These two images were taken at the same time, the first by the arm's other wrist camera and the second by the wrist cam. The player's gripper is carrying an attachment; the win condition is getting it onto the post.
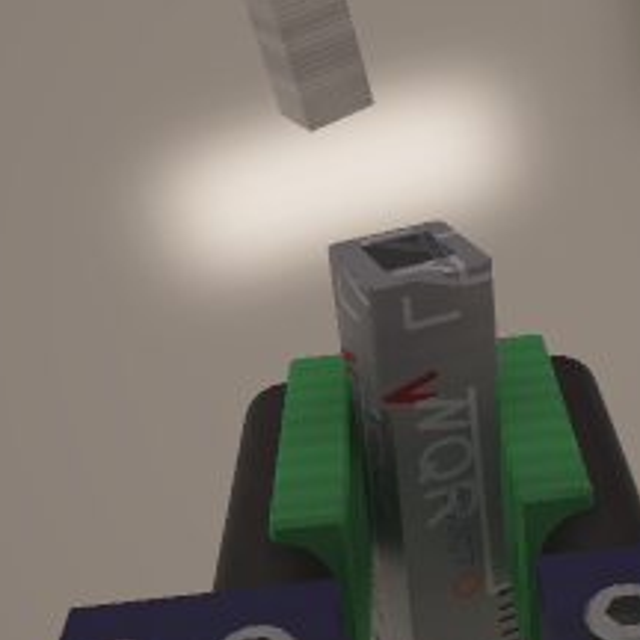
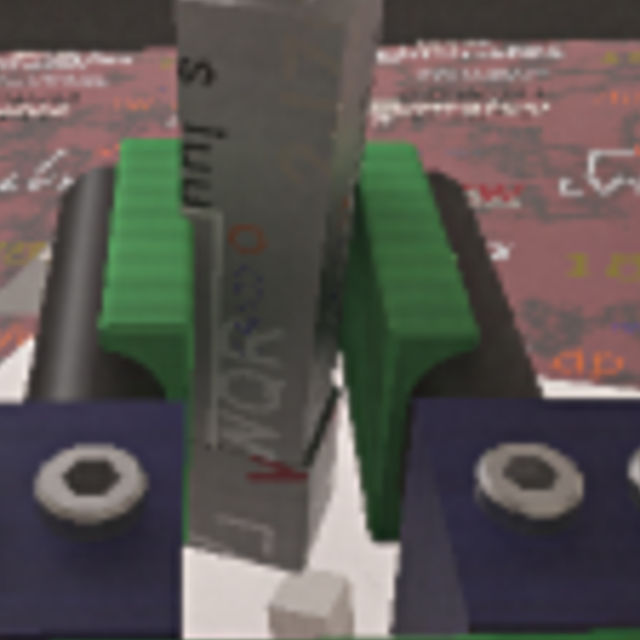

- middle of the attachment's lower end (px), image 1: (407, 250)
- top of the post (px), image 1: (327, 109)
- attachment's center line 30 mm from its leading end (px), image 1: (438, 558)
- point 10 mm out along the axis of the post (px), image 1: (360, 220)
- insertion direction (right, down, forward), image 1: [-0.20, -0.82, -0.54]
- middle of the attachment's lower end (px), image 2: (257, 517)
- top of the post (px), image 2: (308, 590)
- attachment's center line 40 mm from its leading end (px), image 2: (283, 58)
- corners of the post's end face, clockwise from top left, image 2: (291, 565), (349, 575), (326, 617), (266, 605)
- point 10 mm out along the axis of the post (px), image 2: (297, 490)
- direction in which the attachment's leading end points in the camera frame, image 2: [-0.06, 0.91, 0.41]
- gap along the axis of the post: 11 mm
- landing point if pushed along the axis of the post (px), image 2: (271, 632)
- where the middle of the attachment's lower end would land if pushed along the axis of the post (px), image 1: (372, 122)
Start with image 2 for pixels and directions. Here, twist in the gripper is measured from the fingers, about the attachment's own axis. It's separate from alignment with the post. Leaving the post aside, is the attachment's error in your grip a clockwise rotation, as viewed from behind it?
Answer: Yes
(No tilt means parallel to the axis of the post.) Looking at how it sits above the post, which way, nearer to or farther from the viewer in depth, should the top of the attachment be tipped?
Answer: Away from the viewer
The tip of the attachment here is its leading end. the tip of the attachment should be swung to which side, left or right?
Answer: right
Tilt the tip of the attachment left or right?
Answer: Right
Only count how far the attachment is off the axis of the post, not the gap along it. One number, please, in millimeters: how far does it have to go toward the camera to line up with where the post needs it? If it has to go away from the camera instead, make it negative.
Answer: -5 mm
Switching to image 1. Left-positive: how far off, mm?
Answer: -3 mm
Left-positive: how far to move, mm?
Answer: 3 mm
